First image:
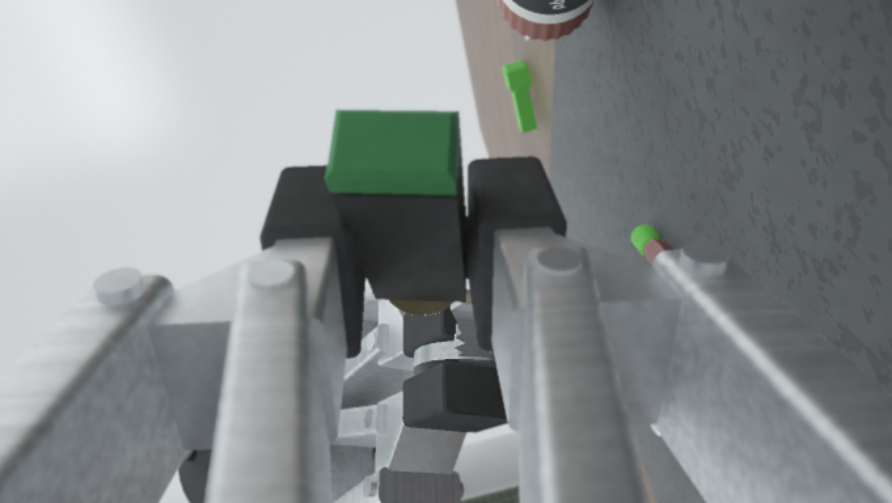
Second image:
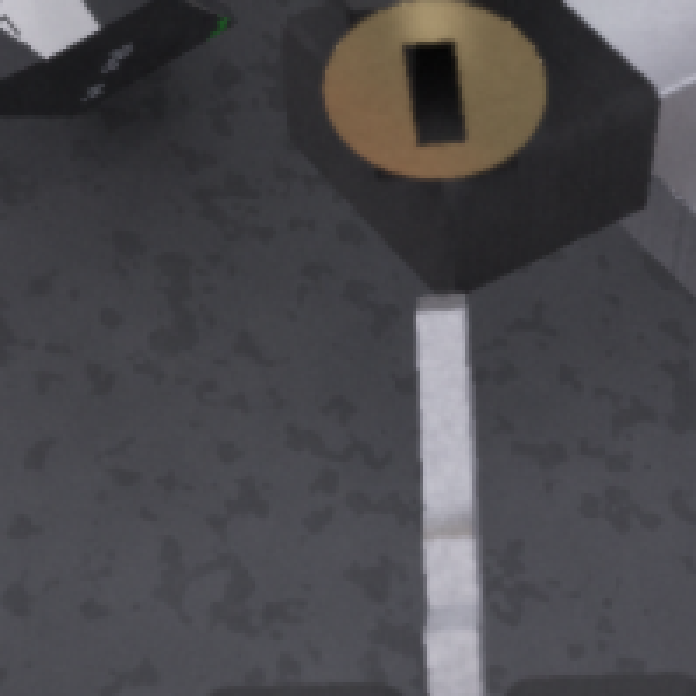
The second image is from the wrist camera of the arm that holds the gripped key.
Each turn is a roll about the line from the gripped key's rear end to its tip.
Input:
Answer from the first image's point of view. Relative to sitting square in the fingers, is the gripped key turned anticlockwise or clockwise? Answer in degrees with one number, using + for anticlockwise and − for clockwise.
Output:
-5
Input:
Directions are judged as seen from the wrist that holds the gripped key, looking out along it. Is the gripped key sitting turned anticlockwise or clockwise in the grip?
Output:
Anticlockwise
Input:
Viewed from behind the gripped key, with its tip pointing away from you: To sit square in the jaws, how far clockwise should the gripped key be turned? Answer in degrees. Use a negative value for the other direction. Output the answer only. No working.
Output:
5
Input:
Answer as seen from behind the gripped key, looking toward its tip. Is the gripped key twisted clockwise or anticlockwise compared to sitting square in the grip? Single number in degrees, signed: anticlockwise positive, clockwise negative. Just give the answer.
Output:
5
